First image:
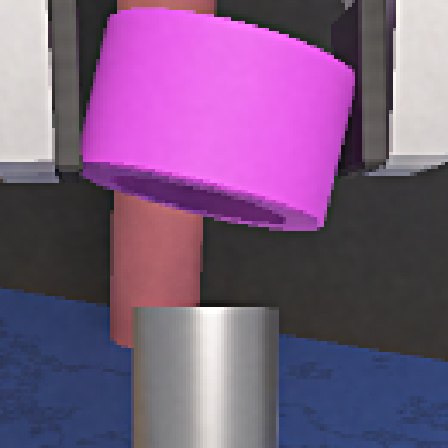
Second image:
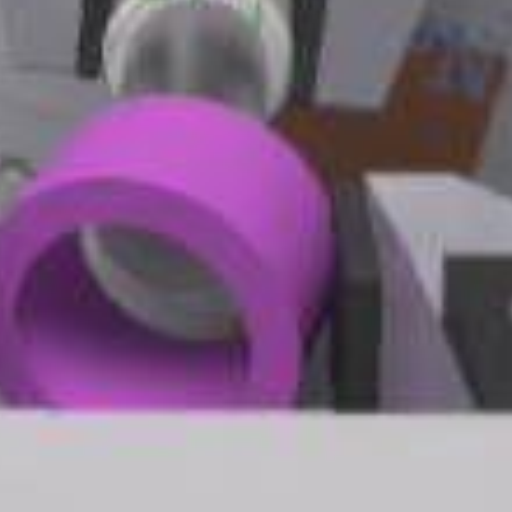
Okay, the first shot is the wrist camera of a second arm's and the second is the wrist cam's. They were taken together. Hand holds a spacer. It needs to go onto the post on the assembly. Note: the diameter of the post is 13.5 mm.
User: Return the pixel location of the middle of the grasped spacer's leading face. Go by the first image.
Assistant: (198, 200)

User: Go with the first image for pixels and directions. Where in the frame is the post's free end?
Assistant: (205, 308)

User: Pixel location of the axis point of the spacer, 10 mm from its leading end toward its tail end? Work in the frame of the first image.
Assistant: (223, 91)

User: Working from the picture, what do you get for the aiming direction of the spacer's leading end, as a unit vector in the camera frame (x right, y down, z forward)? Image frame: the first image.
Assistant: [-0.23, 0.97, 0.00]

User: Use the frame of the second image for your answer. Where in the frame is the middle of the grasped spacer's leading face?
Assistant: (186, 239)

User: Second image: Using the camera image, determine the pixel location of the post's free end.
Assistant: (179, 217)

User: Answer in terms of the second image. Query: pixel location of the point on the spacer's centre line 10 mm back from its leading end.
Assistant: (145, 309)

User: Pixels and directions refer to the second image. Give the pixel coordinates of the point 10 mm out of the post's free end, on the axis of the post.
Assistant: (171, 283)

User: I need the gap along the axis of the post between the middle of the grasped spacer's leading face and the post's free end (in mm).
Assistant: 9.5

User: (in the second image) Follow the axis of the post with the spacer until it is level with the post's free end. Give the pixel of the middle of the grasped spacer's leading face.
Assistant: (192, 178)

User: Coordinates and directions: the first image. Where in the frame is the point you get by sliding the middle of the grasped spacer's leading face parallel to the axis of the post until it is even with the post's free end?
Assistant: (197, 307)

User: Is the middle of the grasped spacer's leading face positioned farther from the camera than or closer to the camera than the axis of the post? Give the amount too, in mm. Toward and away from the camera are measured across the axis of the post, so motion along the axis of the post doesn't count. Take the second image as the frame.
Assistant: 3.5 mm closer

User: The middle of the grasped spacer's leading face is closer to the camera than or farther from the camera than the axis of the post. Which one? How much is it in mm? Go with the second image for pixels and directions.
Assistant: 3.5 mm closer

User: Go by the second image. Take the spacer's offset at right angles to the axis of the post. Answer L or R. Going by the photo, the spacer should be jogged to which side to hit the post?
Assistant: L

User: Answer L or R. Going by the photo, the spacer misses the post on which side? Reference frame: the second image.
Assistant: R

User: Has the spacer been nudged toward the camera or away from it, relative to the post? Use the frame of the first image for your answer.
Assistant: Toward it

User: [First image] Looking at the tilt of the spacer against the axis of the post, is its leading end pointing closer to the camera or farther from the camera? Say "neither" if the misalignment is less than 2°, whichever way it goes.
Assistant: neither

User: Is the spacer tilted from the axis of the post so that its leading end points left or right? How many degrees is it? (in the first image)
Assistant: 13° left

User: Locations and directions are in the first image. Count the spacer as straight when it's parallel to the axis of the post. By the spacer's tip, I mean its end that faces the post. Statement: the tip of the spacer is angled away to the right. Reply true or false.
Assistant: false
